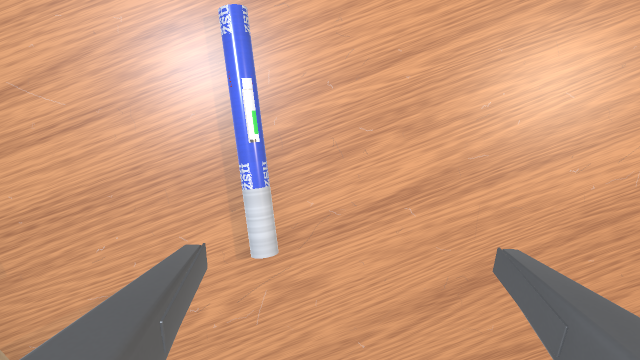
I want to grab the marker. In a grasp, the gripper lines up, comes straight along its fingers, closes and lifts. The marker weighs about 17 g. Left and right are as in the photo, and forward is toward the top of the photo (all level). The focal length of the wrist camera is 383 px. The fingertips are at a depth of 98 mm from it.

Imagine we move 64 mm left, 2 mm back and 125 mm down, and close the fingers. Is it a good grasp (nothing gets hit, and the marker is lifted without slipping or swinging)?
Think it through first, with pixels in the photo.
Open fingertips: (156, 197) and (284, 199)
Their height above the table: 9 mm
Way in: clear.
The fingers overlap it by 8 mm from their tips.
Width at the pads: 15 mm
Once gripped, the pads press on it about 5° from head-on.
Weight: about 17 g
Center of mass: (249, 136)
The pads can hold that.
Answer: Yes.

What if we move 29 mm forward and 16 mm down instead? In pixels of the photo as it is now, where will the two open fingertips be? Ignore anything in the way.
(219, 141) and (473, 146)

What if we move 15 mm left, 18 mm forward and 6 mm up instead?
(133, 188) and (447, 194)

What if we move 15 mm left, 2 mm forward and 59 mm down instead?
(210, 207) and (391, 210)

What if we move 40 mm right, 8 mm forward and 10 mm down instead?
(360, 216) and (621, 220)
